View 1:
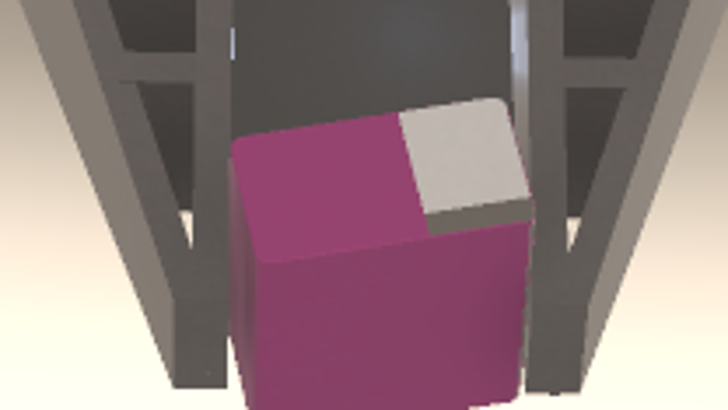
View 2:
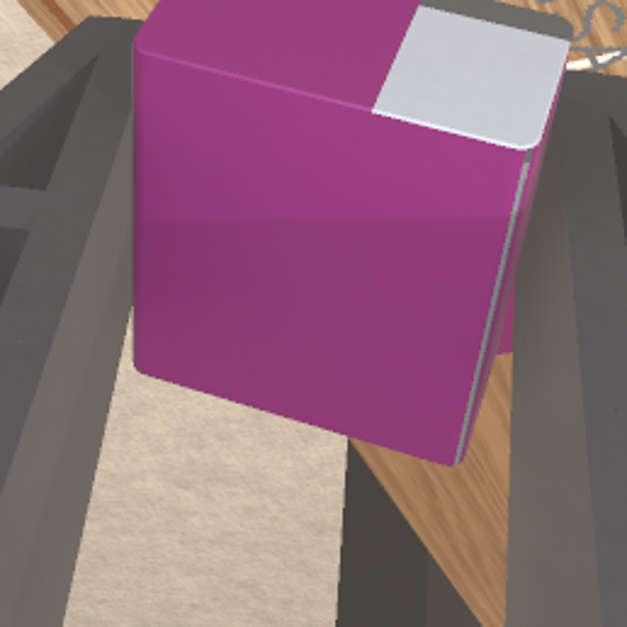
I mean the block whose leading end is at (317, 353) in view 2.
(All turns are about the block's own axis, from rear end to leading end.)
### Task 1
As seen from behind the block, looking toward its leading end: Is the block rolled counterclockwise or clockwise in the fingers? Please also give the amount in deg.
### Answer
clockwise, 11.7°
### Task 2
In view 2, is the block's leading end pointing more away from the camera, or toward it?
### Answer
away
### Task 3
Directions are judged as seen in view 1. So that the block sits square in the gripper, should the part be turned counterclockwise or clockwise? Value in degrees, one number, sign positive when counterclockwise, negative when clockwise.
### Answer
-11.7
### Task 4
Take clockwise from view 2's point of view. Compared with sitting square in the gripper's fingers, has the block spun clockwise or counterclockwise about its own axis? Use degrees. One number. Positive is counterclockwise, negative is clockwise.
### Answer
-11.7
